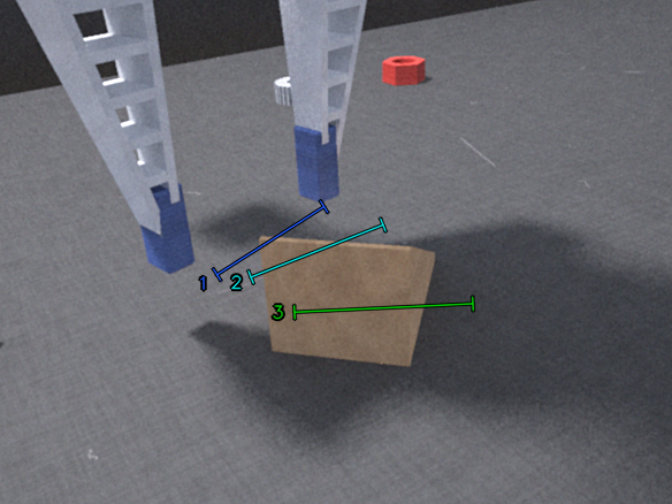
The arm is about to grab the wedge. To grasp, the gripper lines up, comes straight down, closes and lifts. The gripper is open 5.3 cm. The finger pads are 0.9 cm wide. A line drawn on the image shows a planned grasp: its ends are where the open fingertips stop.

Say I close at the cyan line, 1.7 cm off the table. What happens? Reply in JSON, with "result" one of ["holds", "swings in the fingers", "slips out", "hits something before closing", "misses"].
{"result": "slips out"}
